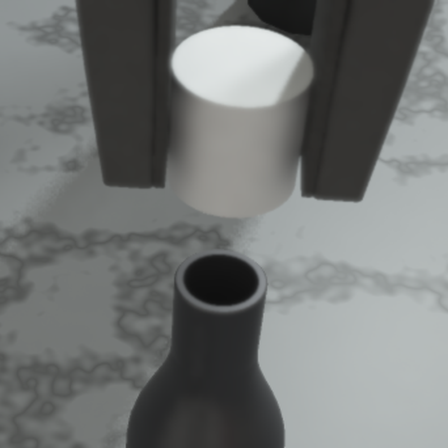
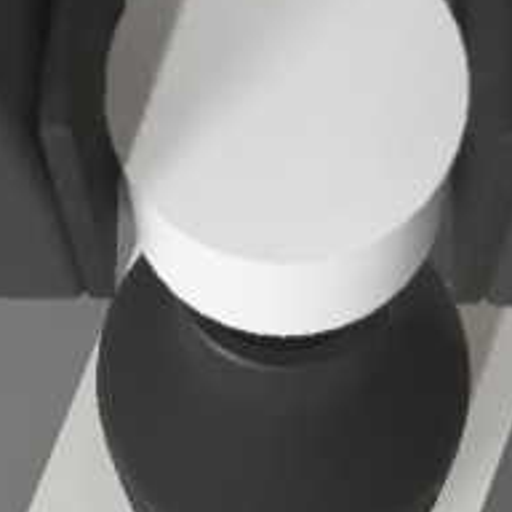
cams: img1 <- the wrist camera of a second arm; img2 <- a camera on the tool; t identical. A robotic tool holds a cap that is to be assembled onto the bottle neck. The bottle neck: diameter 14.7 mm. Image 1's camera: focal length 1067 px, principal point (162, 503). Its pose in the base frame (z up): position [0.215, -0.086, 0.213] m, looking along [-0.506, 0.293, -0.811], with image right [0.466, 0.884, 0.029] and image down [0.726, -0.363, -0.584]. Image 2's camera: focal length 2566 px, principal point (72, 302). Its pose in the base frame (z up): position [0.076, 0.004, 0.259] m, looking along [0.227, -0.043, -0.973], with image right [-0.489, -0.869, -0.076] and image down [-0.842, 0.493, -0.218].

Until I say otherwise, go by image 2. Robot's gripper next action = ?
It's lined up and straight, so guide it straight on.

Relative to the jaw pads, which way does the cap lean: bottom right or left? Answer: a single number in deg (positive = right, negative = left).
0
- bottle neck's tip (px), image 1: (221, 279)
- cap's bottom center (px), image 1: (231, 177)
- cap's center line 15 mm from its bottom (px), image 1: (241, 81)
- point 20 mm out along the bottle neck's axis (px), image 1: (231, 173)
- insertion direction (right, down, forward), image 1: [-0.03, 0.58, 0.81]
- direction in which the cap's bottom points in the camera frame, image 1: [-0.03, 0.59, 0.81]
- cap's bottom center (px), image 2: (285, 178)
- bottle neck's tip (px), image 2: (284, 258)
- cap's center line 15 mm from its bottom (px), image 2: (285, 101)
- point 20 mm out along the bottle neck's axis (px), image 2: (285, 175)
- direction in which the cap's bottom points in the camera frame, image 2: [0.08, 0.22, 0.97]
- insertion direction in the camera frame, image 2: [0.08, 0.22, 0.97]
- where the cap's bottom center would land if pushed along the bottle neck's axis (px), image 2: (284, 258)
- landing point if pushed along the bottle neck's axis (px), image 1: (221, 279)
